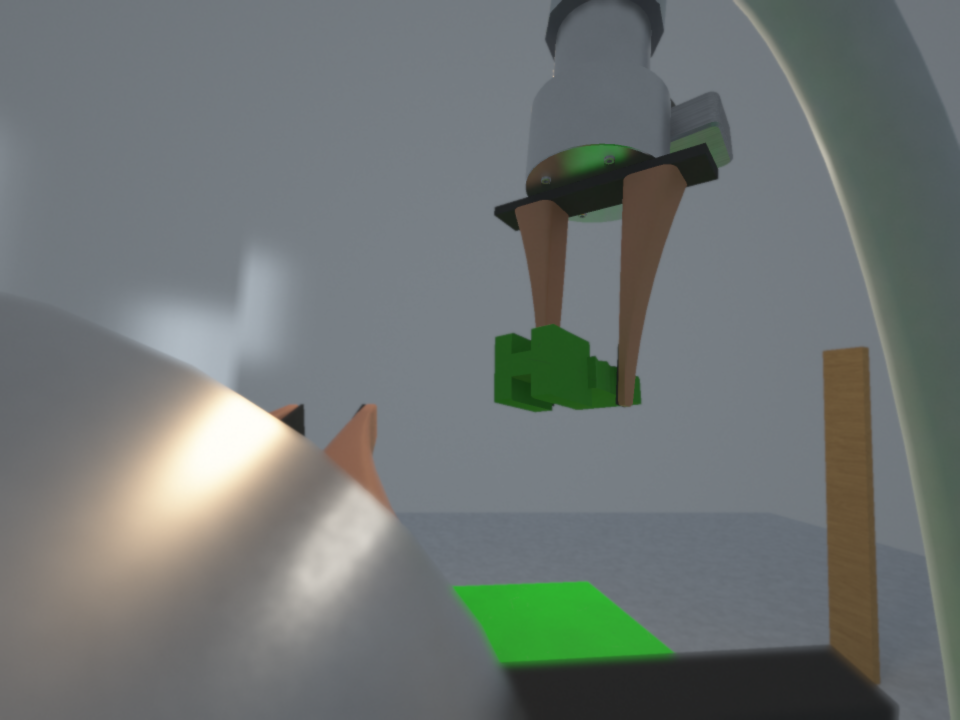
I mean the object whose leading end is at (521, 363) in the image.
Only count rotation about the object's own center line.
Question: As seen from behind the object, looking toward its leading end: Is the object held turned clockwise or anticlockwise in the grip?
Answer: Clockwise
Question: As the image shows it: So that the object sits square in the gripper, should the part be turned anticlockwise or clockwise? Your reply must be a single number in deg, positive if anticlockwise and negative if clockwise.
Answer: -5.5
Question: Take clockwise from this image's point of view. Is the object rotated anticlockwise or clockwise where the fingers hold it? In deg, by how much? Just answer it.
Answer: 5.5 deg anticlockwise
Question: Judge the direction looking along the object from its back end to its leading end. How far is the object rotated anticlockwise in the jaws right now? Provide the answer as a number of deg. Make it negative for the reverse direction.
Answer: -5.5
